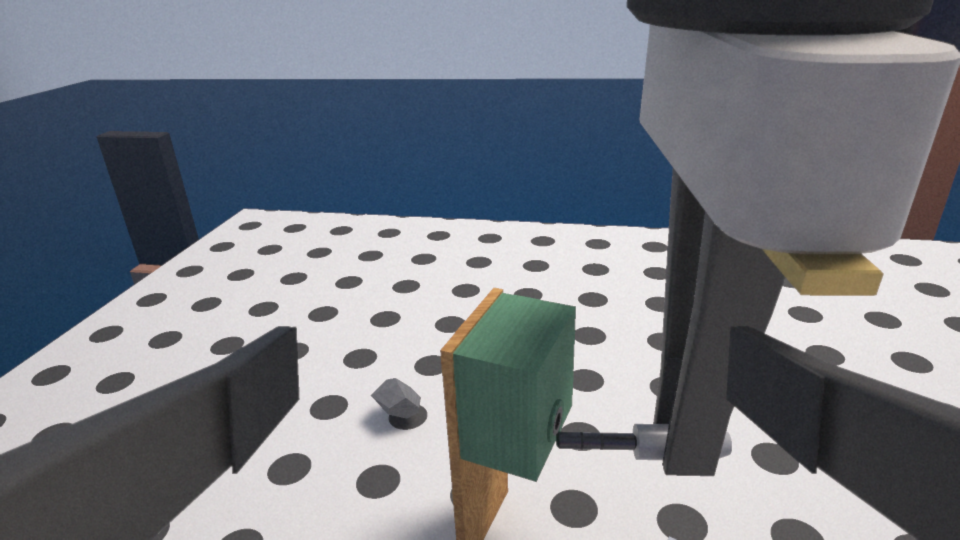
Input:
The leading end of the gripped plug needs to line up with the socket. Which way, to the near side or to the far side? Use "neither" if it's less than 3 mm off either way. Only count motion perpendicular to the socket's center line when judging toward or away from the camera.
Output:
Far side
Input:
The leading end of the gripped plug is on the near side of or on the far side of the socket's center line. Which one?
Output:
Near side
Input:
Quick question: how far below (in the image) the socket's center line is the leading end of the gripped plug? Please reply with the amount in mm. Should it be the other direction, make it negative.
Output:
7
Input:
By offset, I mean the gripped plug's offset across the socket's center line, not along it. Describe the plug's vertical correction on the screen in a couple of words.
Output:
Move it up
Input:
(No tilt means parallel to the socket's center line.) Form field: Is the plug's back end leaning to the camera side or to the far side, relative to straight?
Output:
The back end leans 17° to the far side.
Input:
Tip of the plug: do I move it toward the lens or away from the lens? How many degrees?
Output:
Away from the lens, 17°
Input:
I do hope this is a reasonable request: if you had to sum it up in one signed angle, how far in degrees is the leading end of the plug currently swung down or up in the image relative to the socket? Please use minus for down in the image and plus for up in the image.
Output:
-14°
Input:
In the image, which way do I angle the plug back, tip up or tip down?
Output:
Tip up
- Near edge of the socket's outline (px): (555, 420)
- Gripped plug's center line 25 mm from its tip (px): (622, 441)
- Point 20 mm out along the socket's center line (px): (607, 434)
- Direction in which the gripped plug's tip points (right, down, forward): [-1.00, -0.01, 0.04]
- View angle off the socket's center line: 78°
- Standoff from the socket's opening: 3 mm
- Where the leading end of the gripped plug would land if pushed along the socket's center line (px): (549, 438)
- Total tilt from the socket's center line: 22°
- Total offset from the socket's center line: 11 mm
